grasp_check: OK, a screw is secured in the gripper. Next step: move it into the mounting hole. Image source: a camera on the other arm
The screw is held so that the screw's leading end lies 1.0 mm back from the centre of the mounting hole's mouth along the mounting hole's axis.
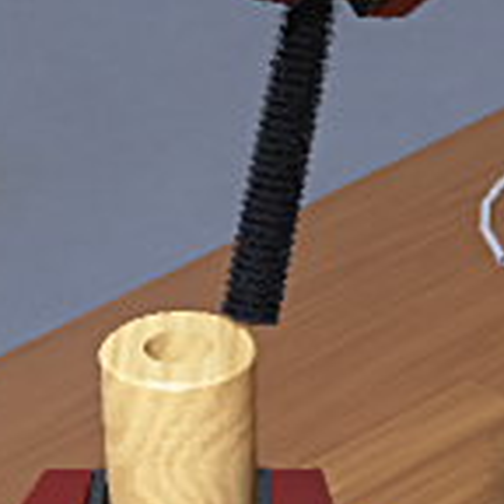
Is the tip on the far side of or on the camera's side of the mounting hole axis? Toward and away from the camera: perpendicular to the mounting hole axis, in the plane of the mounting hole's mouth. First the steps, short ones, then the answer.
Tip at [249, 317], mounting hole at [178, 346]
Gap along the axis ≈ 1.0 mm
Pushed straight in, it lands at [249, 326]
Its miss has a component of 17.4 px away from the camera
Scale that way ≈ 5.05 px/mm
Offset = 17.4 / 5.05 = 3.4 mm
Answer: Far side

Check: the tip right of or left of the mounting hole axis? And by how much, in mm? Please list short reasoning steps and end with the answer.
Tip at [249, 317], mounting hole at [178, 346]
Gap along the axis ≈ 1.0 mm
Pushed straight in, it lands at [249, 326]
Its miss has a component of 71.4 px right
Scale that way ≈ 10.52 px/mm
Offset = 71.4 / 10.52 = 6.8 mm
Answer: Right, 6.8 mm

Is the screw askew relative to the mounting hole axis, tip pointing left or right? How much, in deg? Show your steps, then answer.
Tip at [249, 317]
30 mm back along its center line: [309, 9]
If it were straight, that would be at [245, 18]
The difference has a component of 68.3 px right
At about 11.03 px/mm, that's 68.3 / 11.03 = 6.2 mm
Its back end leans asin(6.2 / 30) = 12° that way, so its tip points left
Answer: Left, 12°

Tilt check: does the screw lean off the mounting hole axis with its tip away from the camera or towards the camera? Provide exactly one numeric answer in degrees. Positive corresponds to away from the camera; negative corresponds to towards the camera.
-14

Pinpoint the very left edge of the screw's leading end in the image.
[219, 312]

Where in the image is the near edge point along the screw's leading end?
[251, 325]

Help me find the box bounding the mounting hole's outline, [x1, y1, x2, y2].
[143, 329, 213, 363]

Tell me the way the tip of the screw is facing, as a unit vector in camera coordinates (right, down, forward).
[-0.20, 0.96, 0.18]

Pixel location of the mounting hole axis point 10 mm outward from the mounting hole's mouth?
[175, 250]
